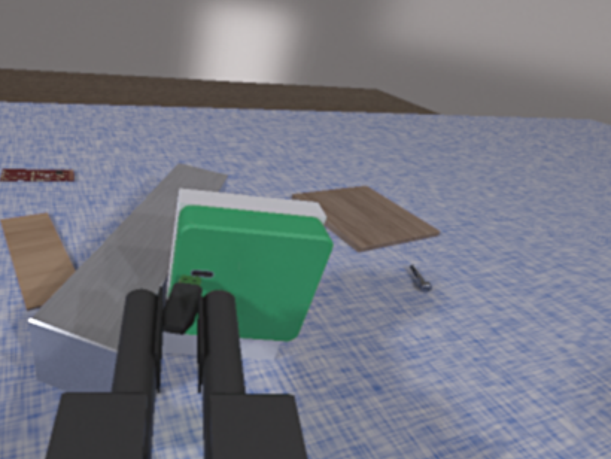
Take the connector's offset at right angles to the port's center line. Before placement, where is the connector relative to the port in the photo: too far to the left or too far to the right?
It's too far to the left.
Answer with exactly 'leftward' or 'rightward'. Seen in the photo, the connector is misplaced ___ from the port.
leftward
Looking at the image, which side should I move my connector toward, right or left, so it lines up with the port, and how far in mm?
Right, 4.4 mm
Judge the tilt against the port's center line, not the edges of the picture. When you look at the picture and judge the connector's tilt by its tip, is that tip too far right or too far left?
The tip is too far right.
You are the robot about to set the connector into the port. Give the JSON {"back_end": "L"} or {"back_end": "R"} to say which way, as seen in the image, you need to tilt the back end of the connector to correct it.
{"back_end": "R"}
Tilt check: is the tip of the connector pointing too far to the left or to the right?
right
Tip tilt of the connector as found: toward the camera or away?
As found, the tip is tilted 7.6° away from the camera.
